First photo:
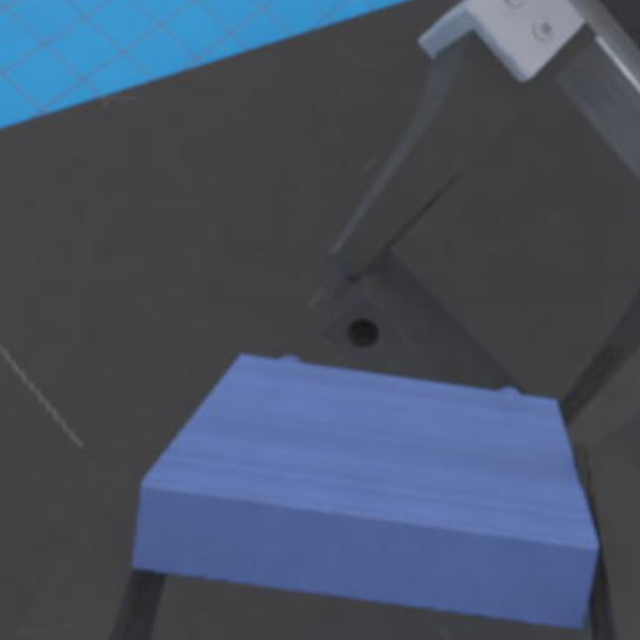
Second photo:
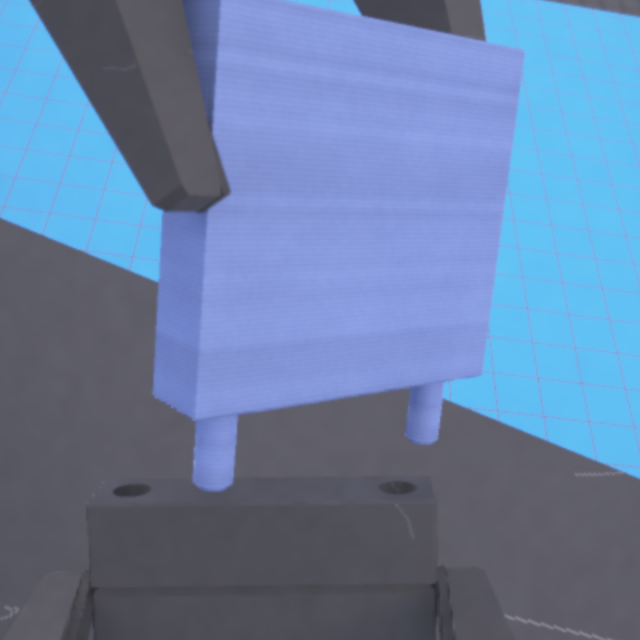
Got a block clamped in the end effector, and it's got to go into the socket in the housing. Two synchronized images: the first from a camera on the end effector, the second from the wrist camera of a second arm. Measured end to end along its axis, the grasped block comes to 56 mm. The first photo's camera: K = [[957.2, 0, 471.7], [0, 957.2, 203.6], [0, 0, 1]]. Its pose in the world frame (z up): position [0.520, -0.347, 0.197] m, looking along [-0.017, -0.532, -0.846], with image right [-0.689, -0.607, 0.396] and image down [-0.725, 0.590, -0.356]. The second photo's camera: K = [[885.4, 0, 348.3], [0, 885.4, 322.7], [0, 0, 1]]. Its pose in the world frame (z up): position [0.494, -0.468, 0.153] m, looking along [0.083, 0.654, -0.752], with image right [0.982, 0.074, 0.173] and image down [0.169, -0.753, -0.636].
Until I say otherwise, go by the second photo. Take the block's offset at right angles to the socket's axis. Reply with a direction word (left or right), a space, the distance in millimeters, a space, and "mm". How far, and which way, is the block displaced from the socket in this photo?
right 8.3 mm
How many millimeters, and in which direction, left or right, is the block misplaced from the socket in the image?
8.3 mm, right
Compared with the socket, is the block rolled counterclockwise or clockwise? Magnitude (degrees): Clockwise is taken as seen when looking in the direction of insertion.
Counterclockwise, 40°
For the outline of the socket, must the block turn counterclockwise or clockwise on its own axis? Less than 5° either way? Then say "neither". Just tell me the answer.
Clockwise
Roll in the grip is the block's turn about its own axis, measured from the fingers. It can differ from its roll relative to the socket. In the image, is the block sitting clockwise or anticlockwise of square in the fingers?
clockwise
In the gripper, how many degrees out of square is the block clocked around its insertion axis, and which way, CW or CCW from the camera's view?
9° CW
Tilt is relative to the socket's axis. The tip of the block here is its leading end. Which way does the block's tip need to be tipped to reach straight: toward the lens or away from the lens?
Toward the lens, by 3°.
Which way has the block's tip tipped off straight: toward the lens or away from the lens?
Away from the lens, by 3°.
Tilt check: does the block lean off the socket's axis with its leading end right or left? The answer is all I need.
Left
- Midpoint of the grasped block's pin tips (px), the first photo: (399, 384)
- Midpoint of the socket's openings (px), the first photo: (435, 407)
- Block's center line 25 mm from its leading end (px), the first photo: (387, 444)
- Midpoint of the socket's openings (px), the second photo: (265, 488)
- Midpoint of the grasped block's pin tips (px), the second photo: (326, 460)
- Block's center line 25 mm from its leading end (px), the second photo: (344, 276)
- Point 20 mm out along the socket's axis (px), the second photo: (261, 341)
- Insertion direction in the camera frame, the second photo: [0.01, 0.99, 0.17]
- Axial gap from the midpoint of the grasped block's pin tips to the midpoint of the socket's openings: 3.7 mm
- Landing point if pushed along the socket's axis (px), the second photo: (327, 486)
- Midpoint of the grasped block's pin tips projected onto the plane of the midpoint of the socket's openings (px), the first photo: (400, 375)
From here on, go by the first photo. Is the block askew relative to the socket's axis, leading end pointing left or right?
Right
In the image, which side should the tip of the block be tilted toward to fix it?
Left
